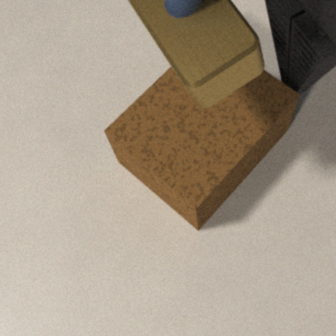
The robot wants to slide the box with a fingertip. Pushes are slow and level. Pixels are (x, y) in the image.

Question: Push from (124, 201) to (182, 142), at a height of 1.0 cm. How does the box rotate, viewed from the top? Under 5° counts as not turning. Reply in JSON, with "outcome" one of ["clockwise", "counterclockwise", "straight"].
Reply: {"outcome": "clockwise"}
